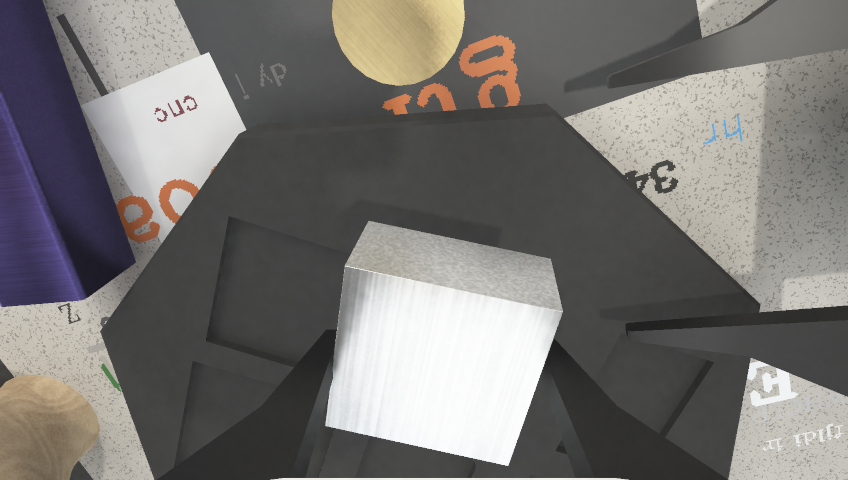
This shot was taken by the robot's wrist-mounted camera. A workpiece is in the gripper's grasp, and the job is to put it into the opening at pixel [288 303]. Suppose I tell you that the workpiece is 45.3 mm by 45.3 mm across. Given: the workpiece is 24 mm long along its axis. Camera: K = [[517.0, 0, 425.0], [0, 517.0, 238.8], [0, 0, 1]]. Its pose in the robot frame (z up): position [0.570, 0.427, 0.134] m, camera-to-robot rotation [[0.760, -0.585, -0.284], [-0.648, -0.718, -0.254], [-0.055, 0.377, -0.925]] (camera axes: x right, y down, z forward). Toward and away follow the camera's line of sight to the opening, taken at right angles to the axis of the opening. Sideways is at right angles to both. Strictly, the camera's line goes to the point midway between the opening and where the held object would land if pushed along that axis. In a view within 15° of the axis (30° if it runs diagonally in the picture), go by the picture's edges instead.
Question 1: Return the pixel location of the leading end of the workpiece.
(441,315)

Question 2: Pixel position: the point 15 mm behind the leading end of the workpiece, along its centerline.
(436,350)

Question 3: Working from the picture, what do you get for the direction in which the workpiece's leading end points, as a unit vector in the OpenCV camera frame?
[0.11, -0.43, 0.90]

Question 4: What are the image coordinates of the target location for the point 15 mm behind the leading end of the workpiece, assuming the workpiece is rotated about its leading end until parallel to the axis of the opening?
(440,347)

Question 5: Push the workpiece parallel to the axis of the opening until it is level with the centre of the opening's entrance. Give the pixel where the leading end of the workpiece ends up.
(444,257)

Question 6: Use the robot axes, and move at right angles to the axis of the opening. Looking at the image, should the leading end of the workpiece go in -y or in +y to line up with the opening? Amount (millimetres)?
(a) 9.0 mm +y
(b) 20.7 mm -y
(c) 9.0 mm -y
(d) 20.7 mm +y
d

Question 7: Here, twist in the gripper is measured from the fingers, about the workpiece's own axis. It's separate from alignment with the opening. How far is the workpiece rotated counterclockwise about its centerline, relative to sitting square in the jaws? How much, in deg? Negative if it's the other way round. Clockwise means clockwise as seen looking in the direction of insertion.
-10

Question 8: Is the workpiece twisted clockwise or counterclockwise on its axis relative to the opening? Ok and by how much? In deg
8° counterclockwise

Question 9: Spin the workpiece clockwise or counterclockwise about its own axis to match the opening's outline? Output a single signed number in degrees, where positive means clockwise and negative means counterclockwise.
8

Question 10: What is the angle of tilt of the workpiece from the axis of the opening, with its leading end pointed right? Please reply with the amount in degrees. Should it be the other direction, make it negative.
2

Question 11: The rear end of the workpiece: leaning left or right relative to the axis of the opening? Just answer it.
Left

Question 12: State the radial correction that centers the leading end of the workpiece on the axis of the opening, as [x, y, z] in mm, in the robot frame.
[-54.0, 20.7, 0.0]

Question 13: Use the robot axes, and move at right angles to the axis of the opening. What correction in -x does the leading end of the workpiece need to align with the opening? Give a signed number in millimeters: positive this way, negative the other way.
54.0

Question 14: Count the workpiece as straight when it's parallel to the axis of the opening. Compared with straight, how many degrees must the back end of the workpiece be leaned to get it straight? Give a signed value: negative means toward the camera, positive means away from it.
-4°

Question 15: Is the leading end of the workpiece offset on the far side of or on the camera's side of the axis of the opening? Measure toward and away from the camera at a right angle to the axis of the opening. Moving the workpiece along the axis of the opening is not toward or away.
Camera's side

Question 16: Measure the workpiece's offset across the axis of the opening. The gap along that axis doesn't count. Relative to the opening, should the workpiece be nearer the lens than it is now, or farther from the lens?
Farther

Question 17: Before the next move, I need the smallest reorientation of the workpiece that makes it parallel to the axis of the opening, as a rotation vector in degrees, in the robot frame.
[0, 4, 0]

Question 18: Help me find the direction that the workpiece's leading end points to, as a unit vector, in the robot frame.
[0.08, 0.01, -1.00]

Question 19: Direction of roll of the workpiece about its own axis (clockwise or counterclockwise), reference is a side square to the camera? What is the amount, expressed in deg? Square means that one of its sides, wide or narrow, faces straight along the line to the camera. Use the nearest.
4° clockwise
